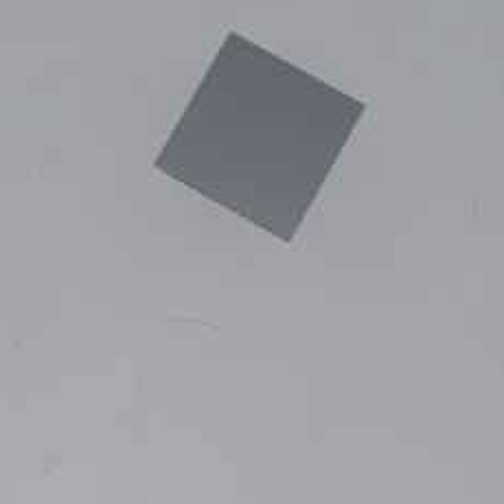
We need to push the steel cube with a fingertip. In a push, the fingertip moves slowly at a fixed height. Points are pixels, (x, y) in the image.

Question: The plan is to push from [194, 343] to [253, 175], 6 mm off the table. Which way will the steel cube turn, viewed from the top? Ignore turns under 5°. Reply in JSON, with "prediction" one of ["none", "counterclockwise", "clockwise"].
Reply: {"prediction": "none"}

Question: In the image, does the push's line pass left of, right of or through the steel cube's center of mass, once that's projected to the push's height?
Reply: Through it

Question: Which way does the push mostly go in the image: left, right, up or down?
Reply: up
